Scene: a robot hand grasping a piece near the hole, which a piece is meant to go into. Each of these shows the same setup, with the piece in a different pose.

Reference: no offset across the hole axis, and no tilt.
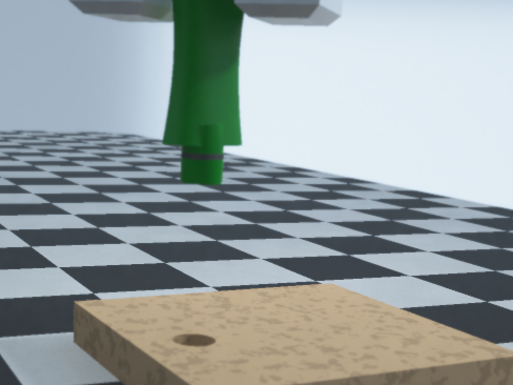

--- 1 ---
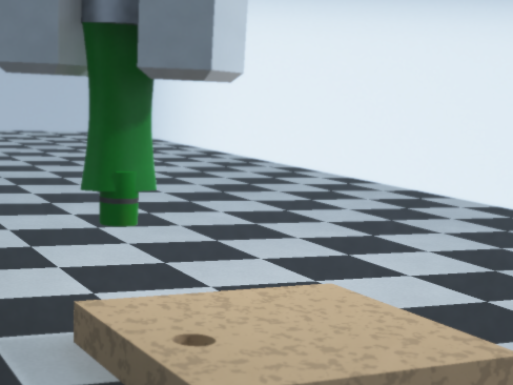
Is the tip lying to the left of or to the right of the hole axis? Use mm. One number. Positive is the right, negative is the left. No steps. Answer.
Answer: -12.5

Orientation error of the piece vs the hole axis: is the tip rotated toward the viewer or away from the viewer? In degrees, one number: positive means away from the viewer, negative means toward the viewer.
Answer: 0

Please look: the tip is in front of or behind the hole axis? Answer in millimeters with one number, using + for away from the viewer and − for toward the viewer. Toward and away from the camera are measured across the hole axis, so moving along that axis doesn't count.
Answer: 10.8

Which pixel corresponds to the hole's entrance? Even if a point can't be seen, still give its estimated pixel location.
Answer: (193, 339)

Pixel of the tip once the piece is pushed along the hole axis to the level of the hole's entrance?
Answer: (116, 319)

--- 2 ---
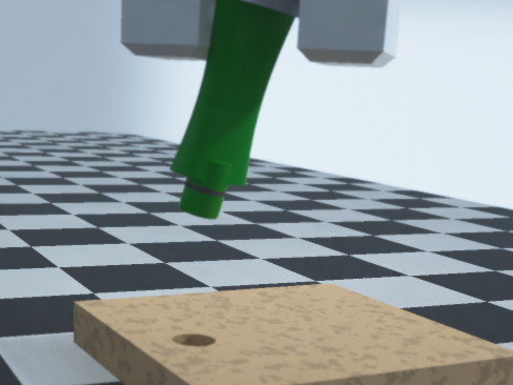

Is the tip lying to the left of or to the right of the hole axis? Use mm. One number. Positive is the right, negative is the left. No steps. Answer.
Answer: -0.2

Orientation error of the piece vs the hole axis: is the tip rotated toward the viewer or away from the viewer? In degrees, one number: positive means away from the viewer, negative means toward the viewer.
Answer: 4

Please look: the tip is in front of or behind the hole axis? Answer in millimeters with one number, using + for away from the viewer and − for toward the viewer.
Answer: 1.4

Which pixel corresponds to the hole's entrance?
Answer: (193, 339)

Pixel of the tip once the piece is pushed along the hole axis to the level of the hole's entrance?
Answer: (192, 337)

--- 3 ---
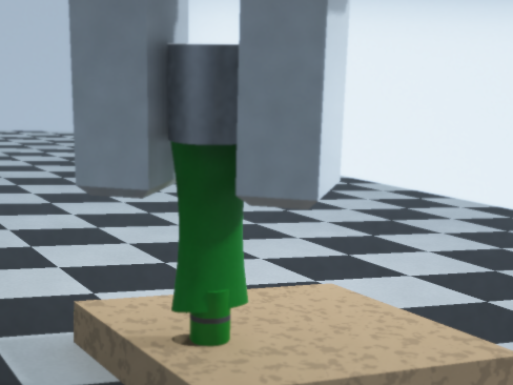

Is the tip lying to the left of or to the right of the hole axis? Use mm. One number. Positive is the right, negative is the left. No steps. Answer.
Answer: 2.5

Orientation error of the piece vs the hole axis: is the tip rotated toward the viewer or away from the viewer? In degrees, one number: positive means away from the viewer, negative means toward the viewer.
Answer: 3

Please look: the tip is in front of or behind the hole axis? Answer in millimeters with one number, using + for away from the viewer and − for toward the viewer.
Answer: -0.7

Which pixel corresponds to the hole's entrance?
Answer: (193, 339)

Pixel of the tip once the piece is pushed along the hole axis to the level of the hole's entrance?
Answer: (209, 342)
